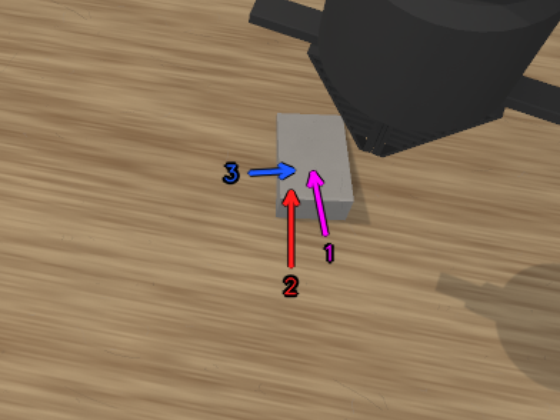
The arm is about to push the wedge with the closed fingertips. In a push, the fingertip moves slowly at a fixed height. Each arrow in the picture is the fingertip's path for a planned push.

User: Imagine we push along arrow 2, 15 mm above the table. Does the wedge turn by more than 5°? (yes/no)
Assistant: yes
